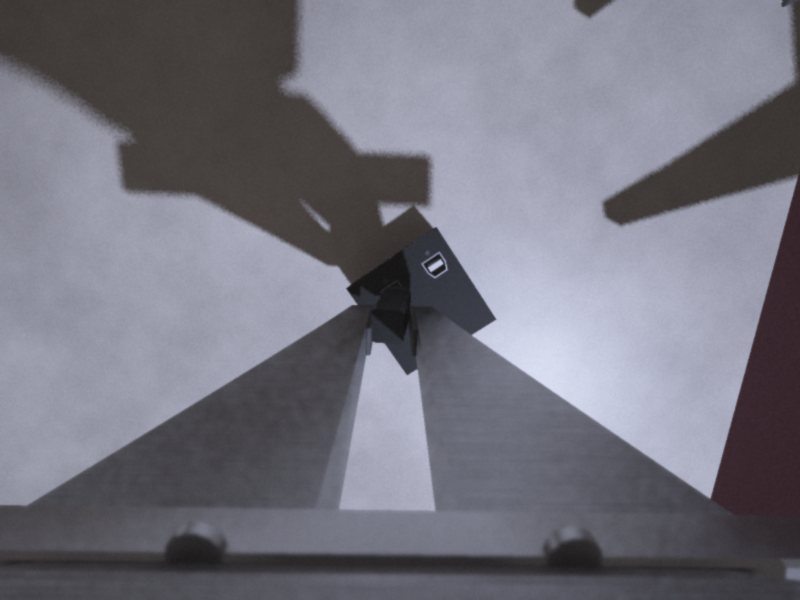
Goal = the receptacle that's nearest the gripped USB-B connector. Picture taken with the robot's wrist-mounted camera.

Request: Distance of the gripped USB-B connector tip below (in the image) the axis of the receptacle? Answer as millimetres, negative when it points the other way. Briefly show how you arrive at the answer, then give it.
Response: Tip at (400, 295), receptacle at (394, 293)
Gap along the axis ≈ 3.0 mm
Pushed straight in, it lands at (400, 294)
Its miss has a component of 0.5 px down in the image
Scale that way ≈ 2.29 px/mm
Offset = 0.5 / 2.29 = 0.2 mm
Answer: 0.2
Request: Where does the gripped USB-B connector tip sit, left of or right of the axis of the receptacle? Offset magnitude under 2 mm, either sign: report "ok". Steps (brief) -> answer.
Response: Tip at (400, 295), receptacle at (394, 293)
Gap along the axis ≈ 3.0 mm
Pushed straight in, it lands at (400, 294)
Its miss has a component of 6.2 px right
Scale that way ≈ 2.31 px/mm
Offset = 6.2 / 2.31 = 2.7 mm
Answer: Right
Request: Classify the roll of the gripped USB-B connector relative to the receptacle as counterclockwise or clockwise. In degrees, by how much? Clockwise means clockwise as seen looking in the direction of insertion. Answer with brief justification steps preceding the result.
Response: Across its tip, its midline runs from (390, 294) to (409, 295)
Matched to the receptacle, that would run from (392, 300) to (408, 290)
So it's rolled about 36° clockwise
Answer: 36° clockwise
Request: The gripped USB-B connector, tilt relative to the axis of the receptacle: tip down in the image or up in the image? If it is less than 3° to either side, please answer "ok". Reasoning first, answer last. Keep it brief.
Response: Tip at (400, 295)
30 mm back along its center line: (391, 317)
If it were straight, that would be at (397, 309)
The difference has a component of 8.5 px down in the image
At about 2.84 px/mm, that's 8.5 / 2.84 = 3.0 mm
Its rear end leans asin(3.0 / 30) = 6° that way, so its tip points up in the image
Answer: Up
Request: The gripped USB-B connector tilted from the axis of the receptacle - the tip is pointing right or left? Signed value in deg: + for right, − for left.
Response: 4
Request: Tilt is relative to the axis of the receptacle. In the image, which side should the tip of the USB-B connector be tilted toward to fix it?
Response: Left
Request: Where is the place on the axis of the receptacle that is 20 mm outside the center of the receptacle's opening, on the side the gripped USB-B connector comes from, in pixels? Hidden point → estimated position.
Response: (391, 301)
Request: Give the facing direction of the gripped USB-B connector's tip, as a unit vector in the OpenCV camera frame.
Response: [0.10, -0.27, 0.96]
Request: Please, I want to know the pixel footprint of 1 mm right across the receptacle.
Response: 2.3
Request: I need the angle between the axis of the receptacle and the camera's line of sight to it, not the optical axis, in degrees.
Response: 9
